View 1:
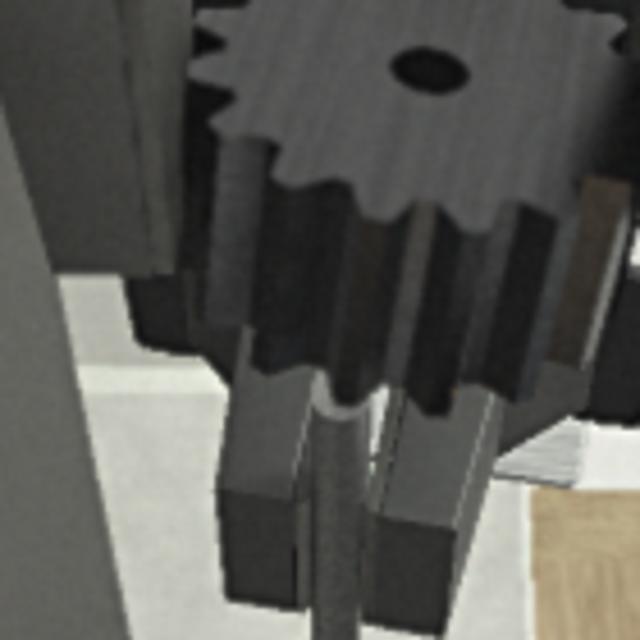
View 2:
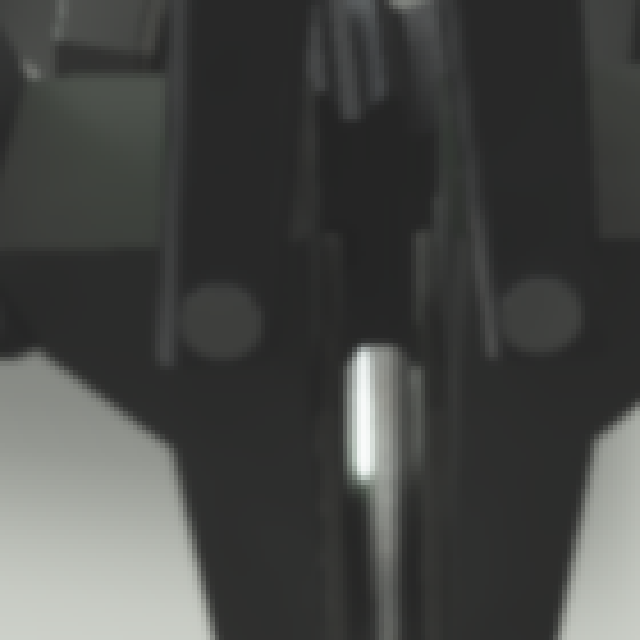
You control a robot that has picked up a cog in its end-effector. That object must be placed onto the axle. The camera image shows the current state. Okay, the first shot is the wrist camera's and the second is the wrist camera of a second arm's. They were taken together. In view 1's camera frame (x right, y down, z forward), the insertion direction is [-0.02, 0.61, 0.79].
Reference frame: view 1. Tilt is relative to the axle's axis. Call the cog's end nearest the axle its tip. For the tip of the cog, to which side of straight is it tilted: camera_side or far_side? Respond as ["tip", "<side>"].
["tip", "camera_side"]
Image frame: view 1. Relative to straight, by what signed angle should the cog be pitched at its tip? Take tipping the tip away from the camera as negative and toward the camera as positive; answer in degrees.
-11°
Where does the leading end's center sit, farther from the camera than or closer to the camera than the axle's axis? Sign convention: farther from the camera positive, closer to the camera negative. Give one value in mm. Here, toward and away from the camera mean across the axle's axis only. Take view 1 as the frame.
-1
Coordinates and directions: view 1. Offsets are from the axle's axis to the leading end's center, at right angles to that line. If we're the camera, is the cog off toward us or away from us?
toward us
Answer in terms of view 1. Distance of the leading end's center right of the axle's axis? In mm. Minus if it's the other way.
4
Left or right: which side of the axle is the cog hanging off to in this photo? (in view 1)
right
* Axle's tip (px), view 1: (341, 393)
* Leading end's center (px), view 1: (396, 255)
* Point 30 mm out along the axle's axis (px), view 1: (345, 161)
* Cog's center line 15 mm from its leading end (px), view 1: (425, 97)
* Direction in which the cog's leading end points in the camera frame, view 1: [-0.12, 0.74, 0.66]
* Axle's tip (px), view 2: (381, 374)
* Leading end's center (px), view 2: (333, 250)
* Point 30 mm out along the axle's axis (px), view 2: (378, 193)
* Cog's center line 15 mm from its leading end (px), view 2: (322, 141)
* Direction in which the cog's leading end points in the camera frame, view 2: [0.08, 0.82, -0.57]
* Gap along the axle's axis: 20 mm
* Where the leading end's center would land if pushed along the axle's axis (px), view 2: (331, 379)
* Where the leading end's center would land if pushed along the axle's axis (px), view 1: (388, 404)
